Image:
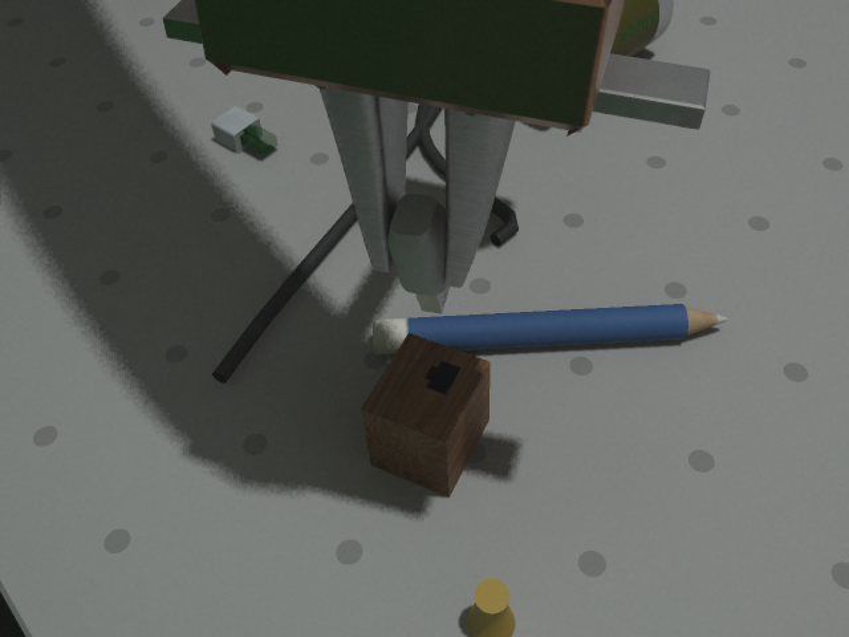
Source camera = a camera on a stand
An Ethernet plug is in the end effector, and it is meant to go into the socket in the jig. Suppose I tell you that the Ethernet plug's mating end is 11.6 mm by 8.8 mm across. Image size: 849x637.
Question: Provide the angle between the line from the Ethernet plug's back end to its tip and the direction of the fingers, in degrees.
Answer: 15
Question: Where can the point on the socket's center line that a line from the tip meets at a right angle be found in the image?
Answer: (439, 295)
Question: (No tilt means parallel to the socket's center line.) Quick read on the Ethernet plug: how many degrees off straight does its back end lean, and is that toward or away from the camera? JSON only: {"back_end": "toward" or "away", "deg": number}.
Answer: {"back_end": "toward", "deg": 7}
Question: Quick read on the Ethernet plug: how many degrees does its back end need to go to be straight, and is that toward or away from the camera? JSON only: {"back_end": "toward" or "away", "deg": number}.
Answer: {"back_end": "away", "deg": 7}
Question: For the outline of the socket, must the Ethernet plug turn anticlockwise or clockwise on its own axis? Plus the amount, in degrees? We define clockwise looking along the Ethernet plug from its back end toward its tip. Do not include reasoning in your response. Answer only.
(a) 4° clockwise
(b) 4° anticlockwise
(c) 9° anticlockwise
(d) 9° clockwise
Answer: d
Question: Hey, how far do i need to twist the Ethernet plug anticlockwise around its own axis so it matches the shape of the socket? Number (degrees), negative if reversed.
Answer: -9
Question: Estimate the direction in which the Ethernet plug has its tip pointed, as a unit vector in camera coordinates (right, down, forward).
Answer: [0.16, 0.52, 0.84]
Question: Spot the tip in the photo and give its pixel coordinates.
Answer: (436, 297)
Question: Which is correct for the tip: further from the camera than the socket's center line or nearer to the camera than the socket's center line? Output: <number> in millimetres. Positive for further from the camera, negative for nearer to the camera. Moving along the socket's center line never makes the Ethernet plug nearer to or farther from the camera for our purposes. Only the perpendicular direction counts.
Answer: -1
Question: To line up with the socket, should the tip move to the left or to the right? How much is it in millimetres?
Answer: 1 mm right
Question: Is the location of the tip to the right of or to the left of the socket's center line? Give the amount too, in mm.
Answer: 1 mm left
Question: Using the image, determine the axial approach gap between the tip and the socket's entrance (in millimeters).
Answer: 44
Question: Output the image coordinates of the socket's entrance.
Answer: (443, 377)
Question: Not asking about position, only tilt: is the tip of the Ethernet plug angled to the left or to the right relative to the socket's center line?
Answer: right
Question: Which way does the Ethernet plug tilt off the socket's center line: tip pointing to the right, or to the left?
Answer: right
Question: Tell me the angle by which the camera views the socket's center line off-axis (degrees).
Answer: 36
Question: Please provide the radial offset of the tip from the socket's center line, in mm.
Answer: 1
